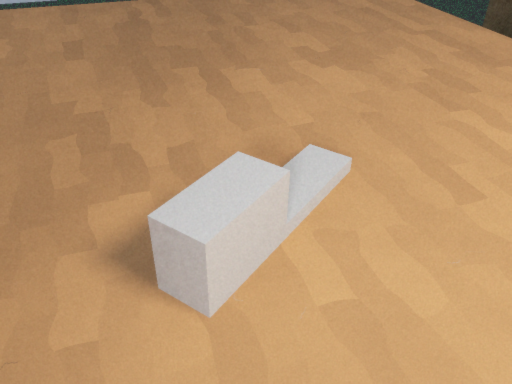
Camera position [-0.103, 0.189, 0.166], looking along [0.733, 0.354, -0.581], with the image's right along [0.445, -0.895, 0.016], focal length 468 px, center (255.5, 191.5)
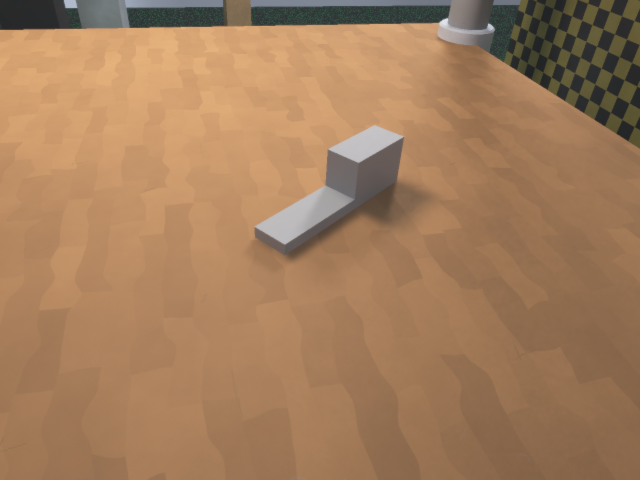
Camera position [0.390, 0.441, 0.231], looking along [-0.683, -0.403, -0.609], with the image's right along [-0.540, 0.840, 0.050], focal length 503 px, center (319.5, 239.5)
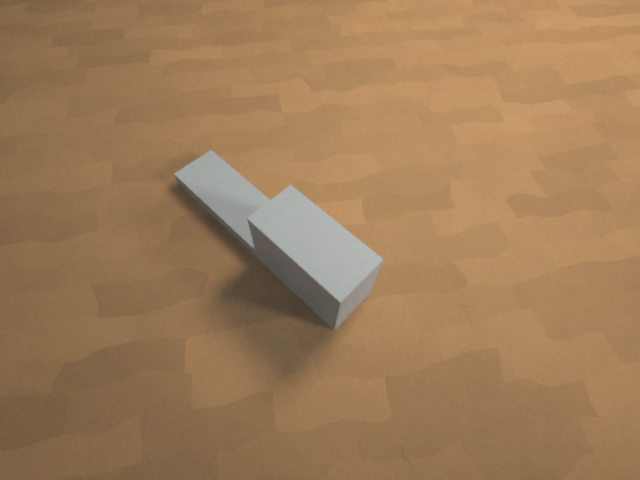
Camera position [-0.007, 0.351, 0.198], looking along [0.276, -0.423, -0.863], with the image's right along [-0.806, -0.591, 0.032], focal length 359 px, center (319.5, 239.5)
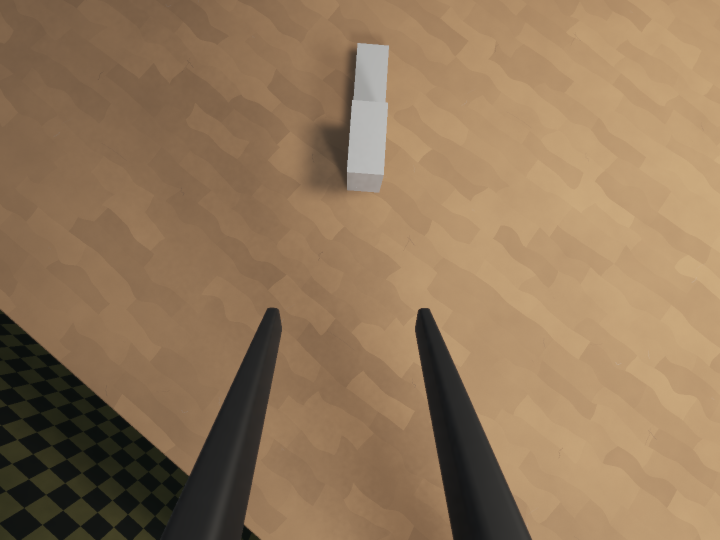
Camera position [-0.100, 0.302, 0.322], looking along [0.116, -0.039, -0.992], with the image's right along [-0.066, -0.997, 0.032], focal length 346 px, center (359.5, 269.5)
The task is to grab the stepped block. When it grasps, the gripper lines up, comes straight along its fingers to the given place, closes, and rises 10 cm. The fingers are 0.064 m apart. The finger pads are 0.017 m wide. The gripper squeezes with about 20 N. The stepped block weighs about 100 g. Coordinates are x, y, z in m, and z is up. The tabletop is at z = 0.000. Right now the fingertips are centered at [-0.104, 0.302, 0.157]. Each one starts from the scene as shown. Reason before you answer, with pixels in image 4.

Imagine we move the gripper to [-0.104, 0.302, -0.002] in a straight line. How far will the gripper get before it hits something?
Path of the gripper's tip: [348, 318] to [348, 315]
Height above the table: 0.157 m to -0.002 m
After 0.153 m, a finger hits the table at [387, 322].
Answer: About 0.153 m

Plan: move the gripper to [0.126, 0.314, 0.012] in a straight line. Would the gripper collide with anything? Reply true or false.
Path of the gripper's tip: [348, 318] to [321, 76]
Height above the table: 0.157 m to 0.012 m
After 0.203 m, a finger hits the stepped block at [368, 122].
Answer: true

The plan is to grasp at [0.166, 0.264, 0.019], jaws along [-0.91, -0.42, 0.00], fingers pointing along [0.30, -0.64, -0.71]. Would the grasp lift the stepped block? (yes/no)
Open fingertips: [354, 3] and [387, 57]
Their height above the table: 0.019 m
Way in: clear.
Between the pads: nothing. They close 0.005 m short of it.
Answer: no

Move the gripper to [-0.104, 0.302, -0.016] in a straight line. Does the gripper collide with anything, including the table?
Path of the gripper's tip: [348, 318] to [348, 314]
Height above the table: 0.157 m to -0.016 m
After 0.153 m, a finger hits the table at [387, 322].
Answer: Yes

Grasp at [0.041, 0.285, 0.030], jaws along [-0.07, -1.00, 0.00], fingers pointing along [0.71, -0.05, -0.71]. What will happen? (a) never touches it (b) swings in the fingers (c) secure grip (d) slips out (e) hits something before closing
Open fingertips: [321, 149] and [394, 150]
Their height above the table: 0.030 m
Way in: clear.
The fingers overlap it by 0.027 m from their tips.
Width at the pads: 0.034 m
Once gripped, the pads press on it head-on.
Weight: about 100 g
Center of mass: [367, 134]
The pads can hold that.
Answer: c

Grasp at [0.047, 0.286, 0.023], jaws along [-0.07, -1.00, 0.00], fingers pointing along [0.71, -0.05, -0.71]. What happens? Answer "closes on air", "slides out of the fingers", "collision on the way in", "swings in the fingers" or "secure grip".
Open fingertips: [321, 147] and [391, 148]
Their height above the table: 0.023 m
Way in: clear.
The fingers overlap it by 0.038 m from their tips.
Width at the pads: 0.034 m
Once gripped, the pads press on it head-on.
Weight: about 100 g
Center of mass: [367, 134]
The pads can hold that.
Answer: secure grip

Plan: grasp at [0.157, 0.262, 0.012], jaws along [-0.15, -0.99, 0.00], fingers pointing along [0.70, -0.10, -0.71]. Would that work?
Open fingertips: [340, 42] and [405, 48]
Their height above the table: 0.012 m
Way in: clear.
The fingers overlap it by 0.006 m from their tips.
Width at the pads: 0.030 m
Once gripped, the pads press on it head-on.
Weight: about 100 g
Center of mass: [367, 134]
The pads can hold that.
Answer: Yes

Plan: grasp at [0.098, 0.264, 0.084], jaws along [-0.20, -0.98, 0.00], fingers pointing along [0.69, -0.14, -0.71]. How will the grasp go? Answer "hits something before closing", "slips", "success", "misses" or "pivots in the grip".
Open fingertips: [340, 37] and [424, 49]
Their height above the table: 0.084 m
Way in: clear.
Between the pads: nothing. They close 0.048 m to the side of it.
Answer: misses
